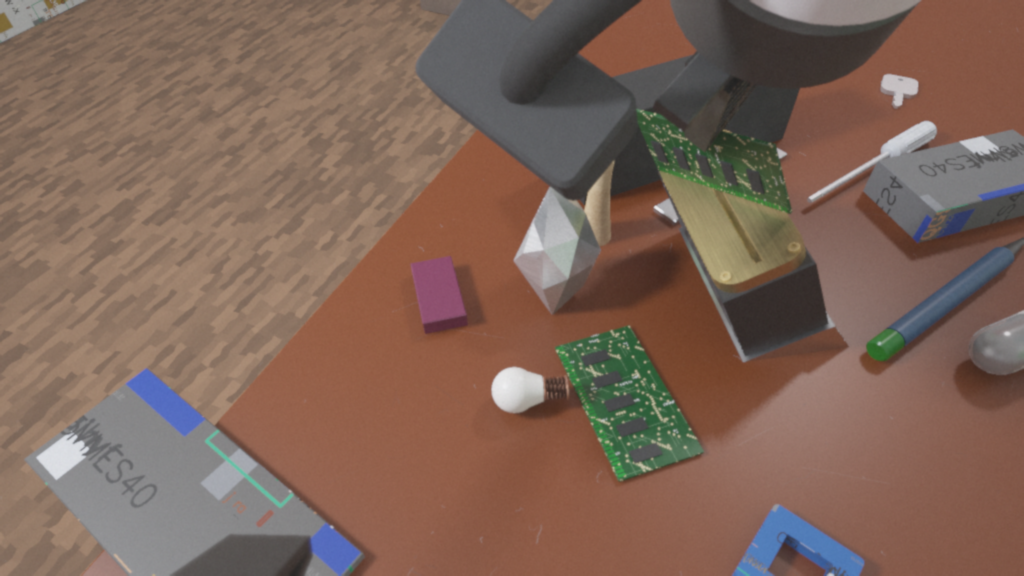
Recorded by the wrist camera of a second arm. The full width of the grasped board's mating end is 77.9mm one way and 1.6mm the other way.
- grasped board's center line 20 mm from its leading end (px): (709, 160)
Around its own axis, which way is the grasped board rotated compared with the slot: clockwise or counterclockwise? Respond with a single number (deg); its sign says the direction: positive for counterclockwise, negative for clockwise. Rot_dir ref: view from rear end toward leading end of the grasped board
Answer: 33
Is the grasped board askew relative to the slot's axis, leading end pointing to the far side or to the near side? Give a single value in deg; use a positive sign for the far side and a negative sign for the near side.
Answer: -2
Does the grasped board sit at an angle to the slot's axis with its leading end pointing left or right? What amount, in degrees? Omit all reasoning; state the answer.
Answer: 0°
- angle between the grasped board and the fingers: 35°
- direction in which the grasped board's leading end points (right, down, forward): [0.46, 0.56, 0.69]
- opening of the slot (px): (725, 203)
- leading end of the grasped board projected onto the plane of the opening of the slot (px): (720, 191)
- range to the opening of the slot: 32.9 cm
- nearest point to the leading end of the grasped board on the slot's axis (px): (724, 201)
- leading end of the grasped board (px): (719, 189)
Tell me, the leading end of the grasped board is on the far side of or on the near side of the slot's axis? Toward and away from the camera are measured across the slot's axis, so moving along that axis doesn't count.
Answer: far side
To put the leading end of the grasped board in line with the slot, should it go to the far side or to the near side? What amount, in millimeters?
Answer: near side, 9 mm
